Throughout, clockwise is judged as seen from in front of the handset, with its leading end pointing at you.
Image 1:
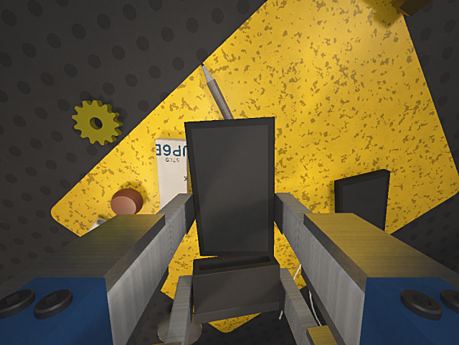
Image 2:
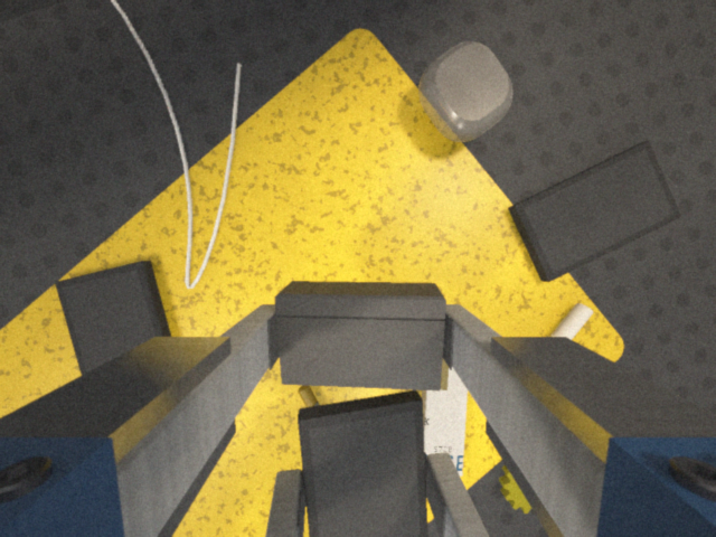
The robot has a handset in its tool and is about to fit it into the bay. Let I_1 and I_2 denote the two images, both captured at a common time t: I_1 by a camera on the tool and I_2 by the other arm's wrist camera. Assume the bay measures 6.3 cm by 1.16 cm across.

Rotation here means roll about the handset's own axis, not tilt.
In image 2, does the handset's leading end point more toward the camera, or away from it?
toward
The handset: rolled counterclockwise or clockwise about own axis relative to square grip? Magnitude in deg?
counterclockwise, 3 degrees
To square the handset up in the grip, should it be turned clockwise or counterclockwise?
clockwise
